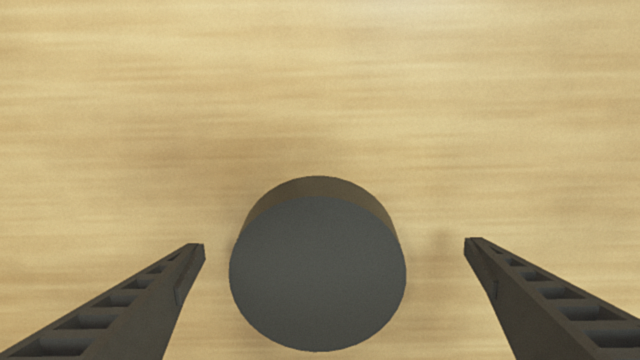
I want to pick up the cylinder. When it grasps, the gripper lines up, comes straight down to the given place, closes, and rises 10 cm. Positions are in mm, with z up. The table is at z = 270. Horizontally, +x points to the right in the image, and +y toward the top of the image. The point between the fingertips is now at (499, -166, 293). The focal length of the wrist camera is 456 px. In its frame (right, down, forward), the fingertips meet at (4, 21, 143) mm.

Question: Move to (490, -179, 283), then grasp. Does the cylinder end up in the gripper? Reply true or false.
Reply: true

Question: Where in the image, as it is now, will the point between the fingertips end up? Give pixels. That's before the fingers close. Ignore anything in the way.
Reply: (308, 269)

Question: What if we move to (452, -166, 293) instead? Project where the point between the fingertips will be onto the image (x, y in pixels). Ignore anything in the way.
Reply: (187, 247)
